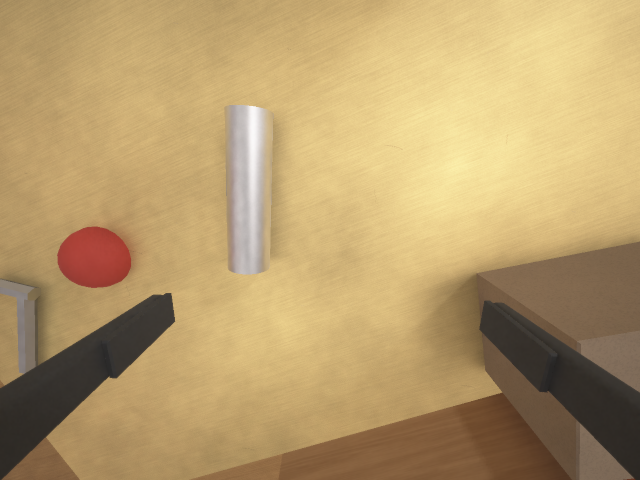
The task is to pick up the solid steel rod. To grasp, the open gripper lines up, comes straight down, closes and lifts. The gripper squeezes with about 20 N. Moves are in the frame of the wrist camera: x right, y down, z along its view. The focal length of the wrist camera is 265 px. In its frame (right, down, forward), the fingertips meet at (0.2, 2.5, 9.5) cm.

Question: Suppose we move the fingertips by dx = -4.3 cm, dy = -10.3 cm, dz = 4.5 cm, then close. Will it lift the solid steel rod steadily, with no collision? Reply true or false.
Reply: false

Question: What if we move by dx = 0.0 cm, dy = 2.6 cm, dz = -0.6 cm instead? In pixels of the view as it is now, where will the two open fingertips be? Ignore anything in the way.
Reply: (164, 386) and (491, 397)

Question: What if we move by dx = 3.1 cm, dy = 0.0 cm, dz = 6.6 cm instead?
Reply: (283, 279) and (465, 283)
